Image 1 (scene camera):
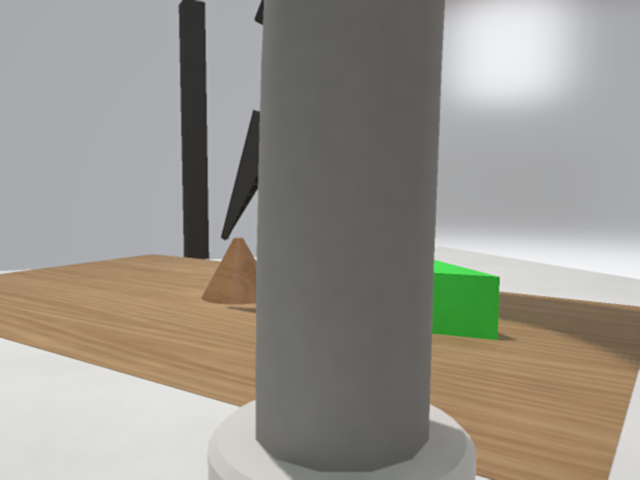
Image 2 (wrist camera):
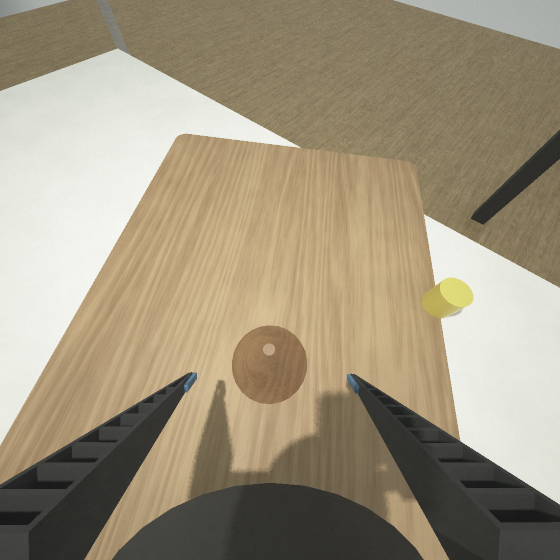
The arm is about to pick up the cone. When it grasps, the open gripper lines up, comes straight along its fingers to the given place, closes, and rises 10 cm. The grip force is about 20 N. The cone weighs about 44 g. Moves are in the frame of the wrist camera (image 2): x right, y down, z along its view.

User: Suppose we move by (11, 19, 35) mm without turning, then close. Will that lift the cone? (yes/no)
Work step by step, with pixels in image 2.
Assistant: Open fingertips: (226, 381) and (348, 382)
Their height above the table: 19 mm
Way in: clear.
The fingers overlap it by 6 mm from their tips.
They only catch its edge, so the first finger pushes it aside.
Answer: no

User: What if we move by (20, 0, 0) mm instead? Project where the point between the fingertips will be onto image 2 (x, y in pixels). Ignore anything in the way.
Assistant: (303, 376)

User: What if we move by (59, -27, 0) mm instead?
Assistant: (362, 335)
